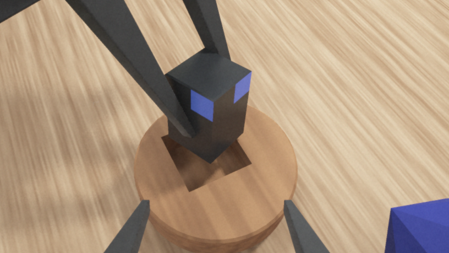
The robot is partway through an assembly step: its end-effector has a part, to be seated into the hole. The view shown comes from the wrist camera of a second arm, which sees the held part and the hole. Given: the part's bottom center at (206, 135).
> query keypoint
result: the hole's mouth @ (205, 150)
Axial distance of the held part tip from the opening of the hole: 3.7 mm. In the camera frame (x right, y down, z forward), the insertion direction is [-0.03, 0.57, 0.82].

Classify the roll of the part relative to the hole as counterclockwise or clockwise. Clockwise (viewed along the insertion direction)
counterclockwise

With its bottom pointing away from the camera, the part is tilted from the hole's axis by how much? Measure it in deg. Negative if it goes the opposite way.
-10

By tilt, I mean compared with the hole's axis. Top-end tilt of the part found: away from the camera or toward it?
The top end is tilted 10° away from the camera.

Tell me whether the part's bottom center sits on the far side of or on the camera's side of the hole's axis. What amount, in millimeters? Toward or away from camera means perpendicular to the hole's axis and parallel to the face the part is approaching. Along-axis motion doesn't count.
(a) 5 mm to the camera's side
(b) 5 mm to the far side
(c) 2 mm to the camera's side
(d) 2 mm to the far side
b

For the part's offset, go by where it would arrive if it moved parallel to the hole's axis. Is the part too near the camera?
No
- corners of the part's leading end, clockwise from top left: (170, 137), (203, 111), (241, 133), (210, 163)
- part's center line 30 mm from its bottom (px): (208, 82)
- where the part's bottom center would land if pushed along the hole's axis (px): (206, 140)
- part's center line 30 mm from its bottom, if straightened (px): (207, 92)
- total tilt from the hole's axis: 10°
